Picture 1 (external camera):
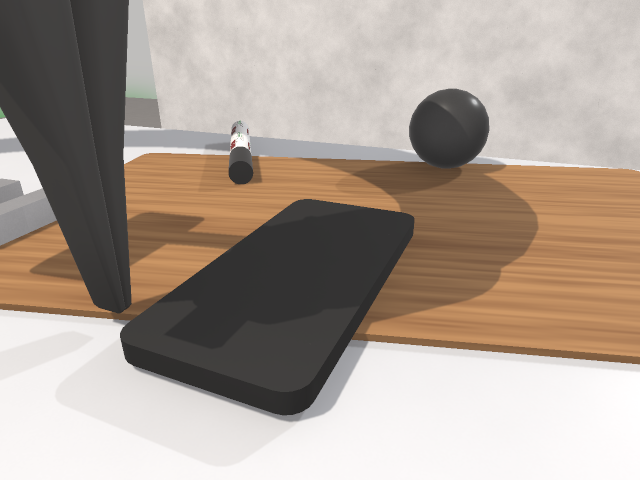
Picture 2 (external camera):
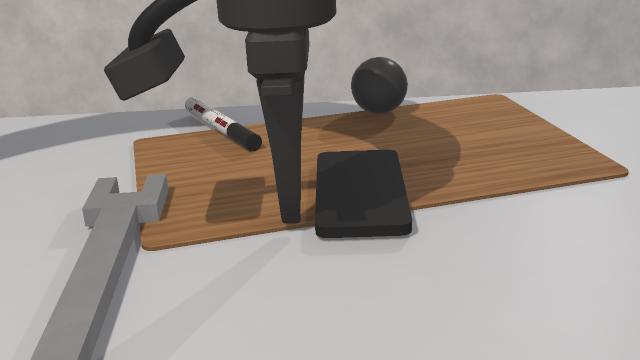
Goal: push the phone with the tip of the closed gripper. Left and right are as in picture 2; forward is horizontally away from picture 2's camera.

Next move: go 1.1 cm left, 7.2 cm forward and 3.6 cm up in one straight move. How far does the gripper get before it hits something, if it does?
All the way
